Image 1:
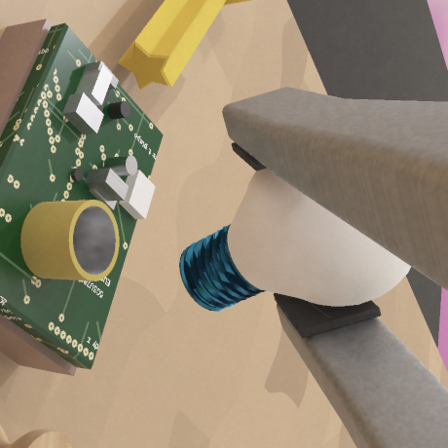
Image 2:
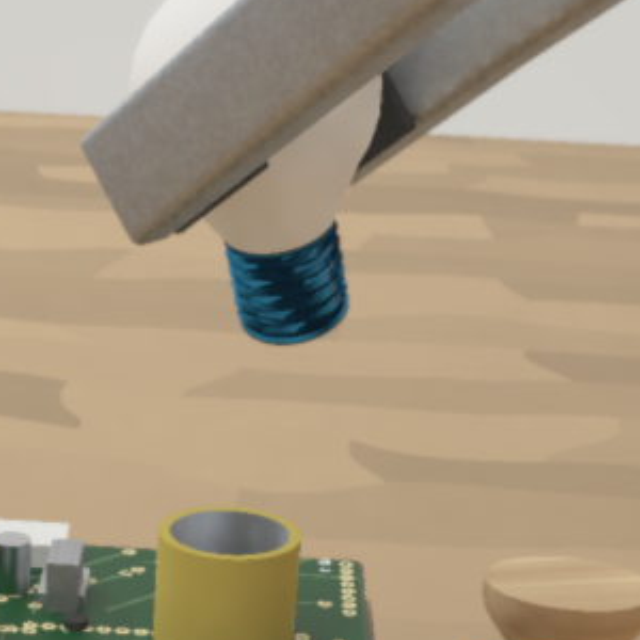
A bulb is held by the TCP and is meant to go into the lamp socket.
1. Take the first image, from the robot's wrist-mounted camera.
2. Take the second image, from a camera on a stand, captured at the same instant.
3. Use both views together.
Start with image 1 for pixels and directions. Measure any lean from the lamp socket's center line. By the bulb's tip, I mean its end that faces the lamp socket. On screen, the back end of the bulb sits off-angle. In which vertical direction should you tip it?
Down
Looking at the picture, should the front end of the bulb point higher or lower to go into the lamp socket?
higher
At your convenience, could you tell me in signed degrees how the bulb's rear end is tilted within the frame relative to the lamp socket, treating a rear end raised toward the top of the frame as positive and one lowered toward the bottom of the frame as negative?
+20°
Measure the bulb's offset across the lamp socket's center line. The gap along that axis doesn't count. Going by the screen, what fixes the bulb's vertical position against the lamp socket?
Bring it higher
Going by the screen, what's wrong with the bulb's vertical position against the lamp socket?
It's low
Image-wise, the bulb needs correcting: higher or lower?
Higher
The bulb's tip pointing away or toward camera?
away
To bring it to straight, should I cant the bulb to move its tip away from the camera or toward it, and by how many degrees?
Tip toward the camera, 12°
